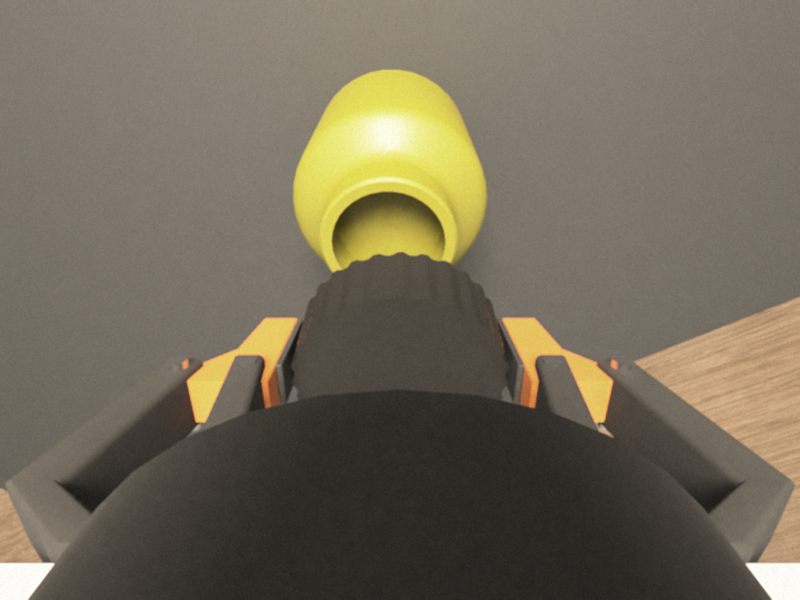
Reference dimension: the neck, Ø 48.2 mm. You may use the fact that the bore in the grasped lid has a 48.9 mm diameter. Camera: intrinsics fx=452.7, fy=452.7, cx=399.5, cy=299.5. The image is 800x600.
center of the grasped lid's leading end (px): (399, 334)
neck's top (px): (388, 245)
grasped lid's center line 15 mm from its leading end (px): (399, 373)
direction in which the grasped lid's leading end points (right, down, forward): [0.00, -0.60, 0.80]
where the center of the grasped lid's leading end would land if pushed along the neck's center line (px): (399, 258)
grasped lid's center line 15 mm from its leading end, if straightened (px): (399, 373)

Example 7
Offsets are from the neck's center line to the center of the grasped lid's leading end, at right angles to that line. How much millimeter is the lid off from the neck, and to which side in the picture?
4.1 mm to the right

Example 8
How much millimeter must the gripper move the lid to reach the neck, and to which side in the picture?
4.1 mm to the left

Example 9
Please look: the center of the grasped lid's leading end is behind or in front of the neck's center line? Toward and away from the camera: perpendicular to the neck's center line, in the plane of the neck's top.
behind

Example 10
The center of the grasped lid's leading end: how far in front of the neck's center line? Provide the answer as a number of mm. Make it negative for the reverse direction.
-5.3
